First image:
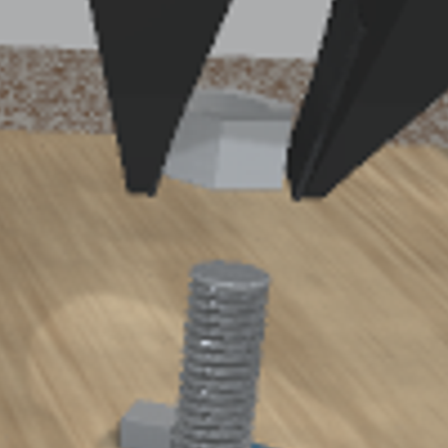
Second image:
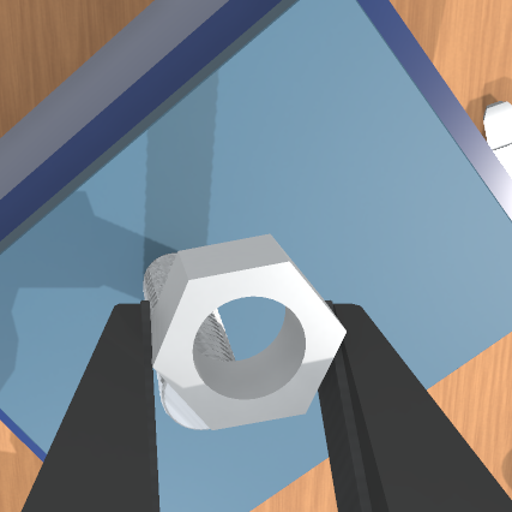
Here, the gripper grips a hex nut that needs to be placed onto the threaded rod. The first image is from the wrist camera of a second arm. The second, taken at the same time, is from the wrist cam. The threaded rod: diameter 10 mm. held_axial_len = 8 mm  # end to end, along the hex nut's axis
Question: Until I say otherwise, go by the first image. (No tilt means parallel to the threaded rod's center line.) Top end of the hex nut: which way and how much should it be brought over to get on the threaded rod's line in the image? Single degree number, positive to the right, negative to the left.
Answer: -1.7°
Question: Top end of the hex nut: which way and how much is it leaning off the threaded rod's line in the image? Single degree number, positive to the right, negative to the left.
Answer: 1.7°
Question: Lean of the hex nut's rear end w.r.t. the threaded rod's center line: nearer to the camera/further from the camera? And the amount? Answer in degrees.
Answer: Nearer, 0.2°
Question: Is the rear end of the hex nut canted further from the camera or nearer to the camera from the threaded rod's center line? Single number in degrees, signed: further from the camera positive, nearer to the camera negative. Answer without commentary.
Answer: -0.2
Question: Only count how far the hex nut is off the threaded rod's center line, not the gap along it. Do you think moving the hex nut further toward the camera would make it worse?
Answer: No
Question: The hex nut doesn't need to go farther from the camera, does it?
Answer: No, it doesn't.
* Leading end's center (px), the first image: (217, 172)
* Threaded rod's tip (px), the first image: (230, 272)
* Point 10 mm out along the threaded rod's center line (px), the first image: (239, 189)
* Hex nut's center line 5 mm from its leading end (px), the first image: (223, 132)
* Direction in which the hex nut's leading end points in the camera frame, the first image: [-0.12, 0.89, 0.43]
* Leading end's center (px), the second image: (233, 314)
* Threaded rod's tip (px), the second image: (203, 395)
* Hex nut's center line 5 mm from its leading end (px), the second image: (242, 334)
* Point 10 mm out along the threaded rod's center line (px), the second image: (214, 438)
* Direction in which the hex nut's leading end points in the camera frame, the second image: [-0.03, -0.40, 0.92]
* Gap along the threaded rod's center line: 8 mm
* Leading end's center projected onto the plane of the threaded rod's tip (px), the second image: (222, 286)
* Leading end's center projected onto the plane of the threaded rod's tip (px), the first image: (211, 239)
